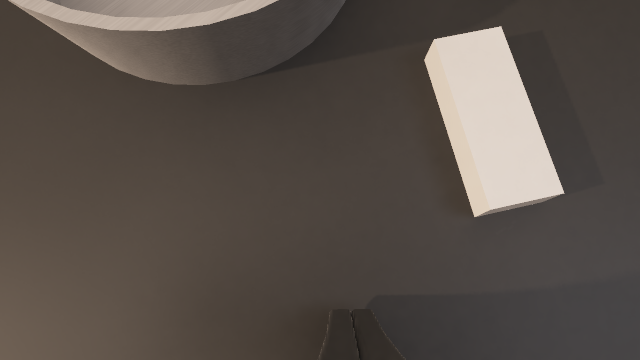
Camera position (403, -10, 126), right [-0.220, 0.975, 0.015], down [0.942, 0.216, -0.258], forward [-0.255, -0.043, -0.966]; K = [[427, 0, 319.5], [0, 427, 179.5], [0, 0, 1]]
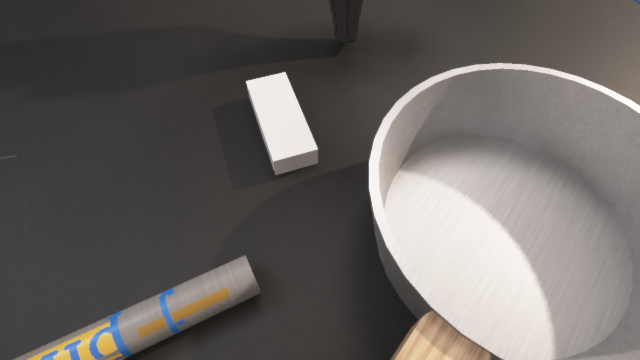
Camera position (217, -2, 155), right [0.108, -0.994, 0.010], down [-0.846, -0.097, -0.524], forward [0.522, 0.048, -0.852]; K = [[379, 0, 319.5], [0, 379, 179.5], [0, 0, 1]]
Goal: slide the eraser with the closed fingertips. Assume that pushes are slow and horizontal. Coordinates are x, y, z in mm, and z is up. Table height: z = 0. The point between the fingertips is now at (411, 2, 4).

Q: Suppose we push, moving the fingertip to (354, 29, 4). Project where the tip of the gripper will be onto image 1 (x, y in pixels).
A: (477, 160)

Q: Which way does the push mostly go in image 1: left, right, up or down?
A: up

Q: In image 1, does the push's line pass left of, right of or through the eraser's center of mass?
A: Right of it

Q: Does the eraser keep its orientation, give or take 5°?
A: No.

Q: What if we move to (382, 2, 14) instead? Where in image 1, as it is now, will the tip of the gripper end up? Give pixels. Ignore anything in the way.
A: (375, 224)

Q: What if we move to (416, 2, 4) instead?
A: (346, 353)
